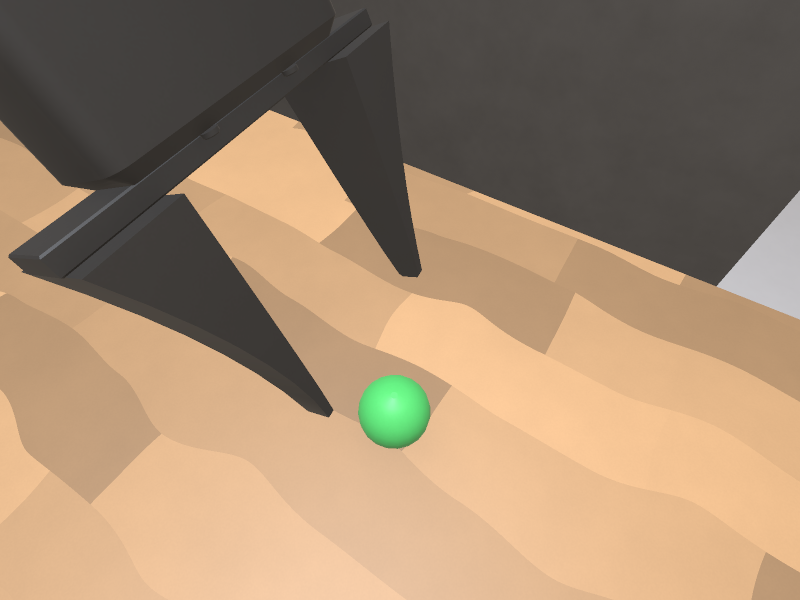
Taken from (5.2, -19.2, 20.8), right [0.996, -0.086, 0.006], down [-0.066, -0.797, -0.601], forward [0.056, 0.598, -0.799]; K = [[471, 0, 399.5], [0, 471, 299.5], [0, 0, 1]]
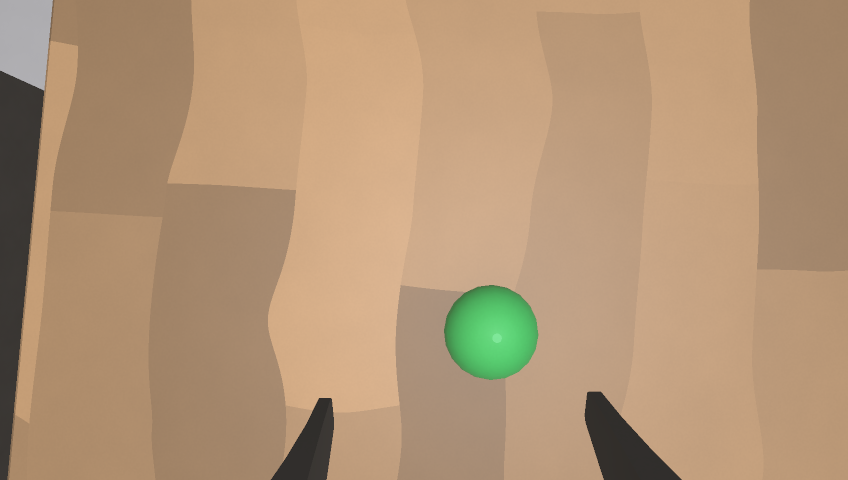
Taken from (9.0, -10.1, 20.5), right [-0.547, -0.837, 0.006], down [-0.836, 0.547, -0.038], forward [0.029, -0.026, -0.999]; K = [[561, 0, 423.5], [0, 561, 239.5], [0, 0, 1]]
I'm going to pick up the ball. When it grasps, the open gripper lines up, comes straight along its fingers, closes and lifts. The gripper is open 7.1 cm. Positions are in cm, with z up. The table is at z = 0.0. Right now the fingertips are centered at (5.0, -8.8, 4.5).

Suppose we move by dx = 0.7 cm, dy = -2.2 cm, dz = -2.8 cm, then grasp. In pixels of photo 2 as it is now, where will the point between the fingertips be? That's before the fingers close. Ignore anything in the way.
(498, 331)

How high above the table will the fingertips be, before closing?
1.8 cm

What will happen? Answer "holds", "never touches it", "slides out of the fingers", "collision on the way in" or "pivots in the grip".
holds

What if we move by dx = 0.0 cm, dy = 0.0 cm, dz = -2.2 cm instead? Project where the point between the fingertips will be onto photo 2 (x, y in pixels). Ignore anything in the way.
(454, 389)

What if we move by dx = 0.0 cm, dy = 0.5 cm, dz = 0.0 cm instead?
(443, 417)

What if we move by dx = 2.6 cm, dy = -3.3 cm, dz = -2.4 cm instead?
(494, 264)
